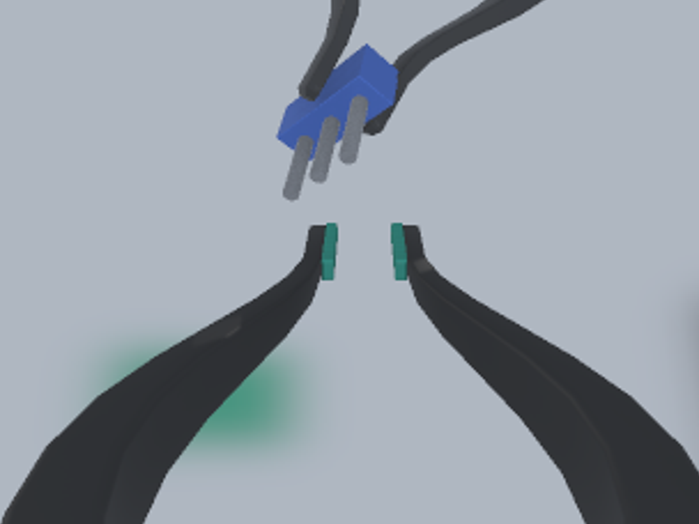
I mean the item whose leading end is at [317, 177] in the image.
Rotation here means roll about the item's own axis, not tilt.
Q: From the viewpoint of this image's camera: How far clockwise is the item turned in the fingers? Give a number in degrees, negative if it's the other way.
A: 12
